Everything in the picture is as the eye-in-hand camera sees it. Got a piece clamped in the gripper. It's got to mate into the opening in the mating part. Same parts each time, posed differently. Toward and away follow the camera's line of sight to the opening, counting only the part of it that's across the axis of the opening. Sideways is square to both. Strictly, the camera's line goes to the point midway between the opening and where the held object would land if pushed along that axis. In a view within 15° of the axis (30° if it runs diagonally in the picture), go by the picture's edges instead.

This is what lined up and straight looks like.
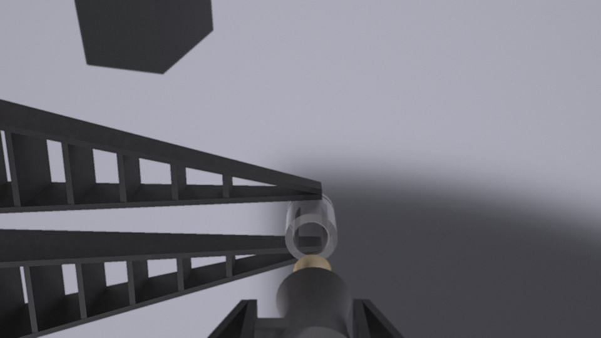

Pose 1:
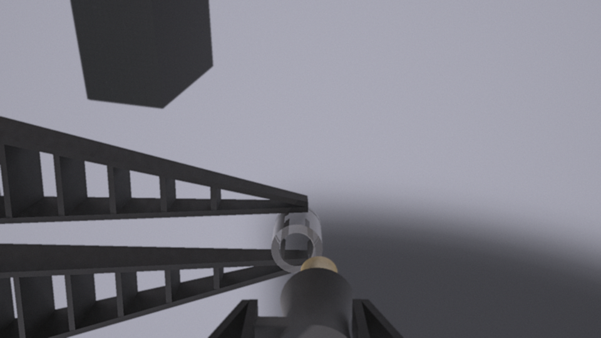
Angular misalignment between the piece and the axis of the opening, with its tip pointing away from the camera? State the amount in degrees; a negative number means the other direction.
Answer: -2
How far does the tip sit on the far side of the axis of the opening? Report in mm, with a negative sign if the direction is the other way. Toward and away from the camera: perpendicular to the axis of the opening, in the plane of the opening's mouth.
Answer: -2
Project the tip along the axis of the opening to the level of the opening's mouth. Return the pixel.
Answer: [317, 241]
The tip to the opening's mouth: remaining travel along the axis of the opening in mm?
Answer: 24 mm

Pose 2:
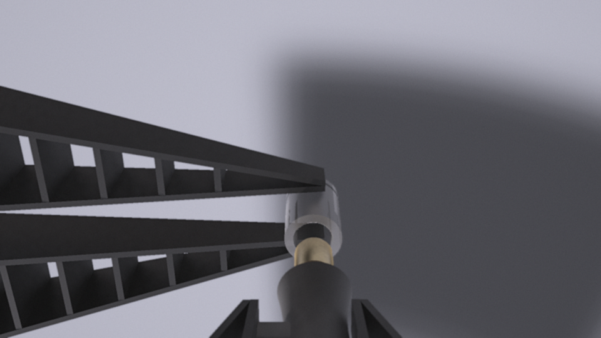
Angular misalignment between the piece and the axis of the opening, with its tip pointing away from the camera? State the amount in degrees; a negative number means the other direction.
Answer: 0
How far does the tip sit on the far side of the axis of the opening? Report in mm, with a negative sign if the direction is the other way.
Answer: 0
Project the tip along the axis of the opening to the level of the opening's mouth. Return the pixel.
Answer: [313, 239]
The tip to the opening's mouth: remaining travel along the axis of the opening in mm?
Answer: 6 mm

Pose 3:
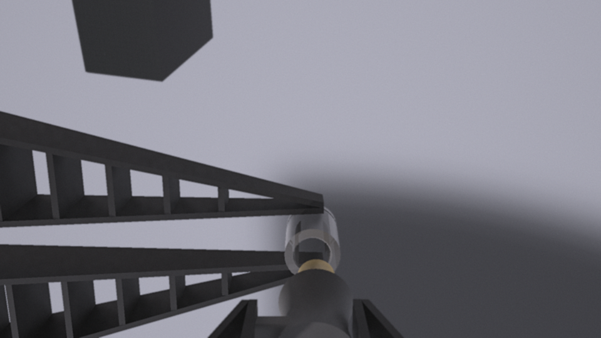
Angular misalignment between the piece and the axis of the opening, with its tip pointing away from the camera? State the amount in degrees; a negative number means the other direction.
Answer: 2
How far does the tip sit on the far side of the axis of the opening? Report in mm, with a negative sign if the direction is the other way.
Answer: 2
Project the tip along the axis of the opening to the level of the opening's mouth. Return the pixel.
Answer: [315, 260]
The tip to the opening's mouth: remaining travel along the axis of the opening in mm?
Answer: 10 mm

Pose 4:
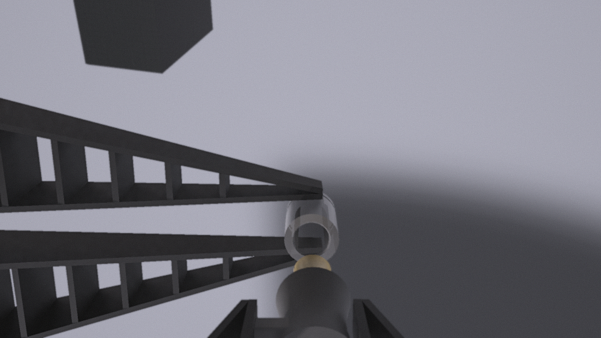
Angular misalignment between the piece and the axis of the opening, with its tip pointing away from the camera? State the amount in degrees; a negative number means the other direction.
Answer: 0
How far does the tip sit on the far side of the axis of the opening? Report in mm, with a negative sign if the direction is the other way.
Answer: 3
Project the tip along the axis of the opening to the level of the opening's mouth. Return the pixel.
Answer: [311, 248]
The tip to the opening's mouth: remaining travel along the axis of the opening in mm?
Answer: 15 mm

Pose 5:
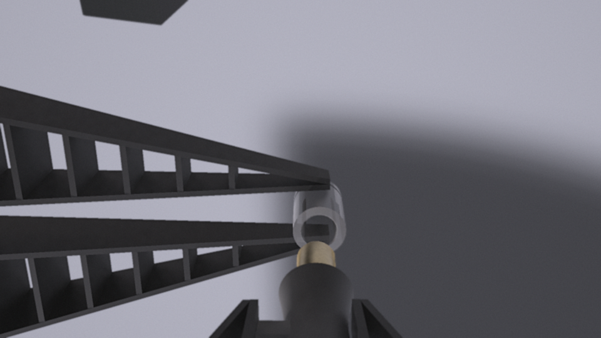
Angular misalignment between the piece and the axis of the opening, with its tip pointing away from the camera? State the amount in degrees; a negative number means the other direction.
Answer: -3
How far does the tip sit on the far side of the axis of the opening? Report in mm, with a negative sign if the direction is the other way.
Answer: -3
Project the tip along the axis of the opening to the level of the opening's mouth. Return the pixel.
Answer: [314, 223]
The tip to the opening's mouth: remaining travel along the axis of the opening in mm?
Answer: 19 mm

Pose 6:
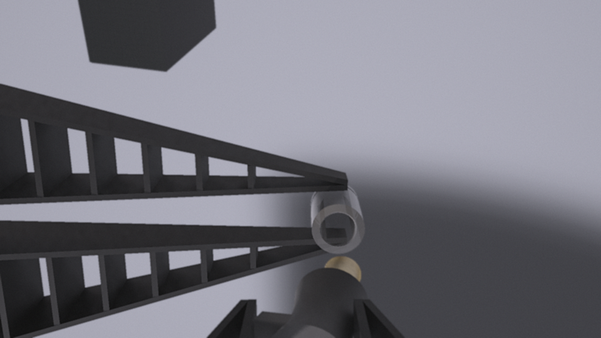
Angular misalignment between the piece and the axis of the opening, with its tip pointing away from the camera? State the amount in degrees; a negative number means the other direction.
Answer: 2
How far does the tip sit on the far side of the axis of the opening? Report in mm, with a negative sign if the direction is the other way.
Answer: 4
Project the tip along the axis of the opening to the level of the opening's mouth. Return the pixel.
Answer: [339, 240]
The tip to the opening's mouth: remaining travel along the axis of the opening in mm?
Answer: 21 mm

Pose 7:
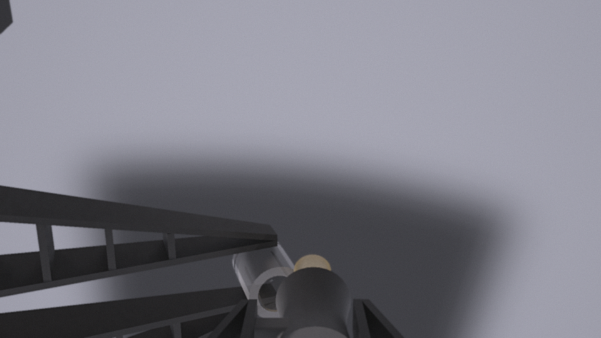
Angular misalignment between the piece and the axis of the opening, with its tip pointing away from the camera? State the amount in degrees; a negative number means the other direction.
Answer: 10
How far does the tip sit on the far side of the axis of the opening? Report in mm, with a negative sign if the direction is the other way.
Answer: -2
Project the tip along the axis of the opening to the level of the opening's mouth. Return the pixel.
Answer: [309, 265]
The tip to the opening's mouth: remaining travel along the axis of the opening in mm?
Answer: 2 mm
